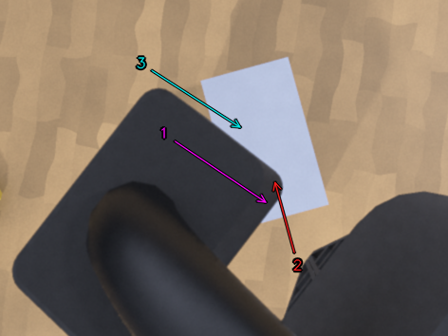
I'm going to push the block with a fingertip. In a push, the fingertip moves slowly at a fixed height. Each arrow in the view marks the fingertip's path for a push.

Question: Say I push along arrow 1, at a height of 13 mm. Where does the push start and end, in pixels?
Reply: From (174, 141) to (265, 202)

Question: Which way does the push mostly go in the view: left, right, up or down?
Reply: right

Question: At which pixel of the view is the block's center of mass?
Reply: (264, 142)

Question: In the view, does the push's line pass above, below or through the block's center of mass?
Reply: Below it

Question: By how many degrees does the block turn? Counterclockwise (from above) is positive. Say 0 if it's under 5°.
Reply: 30
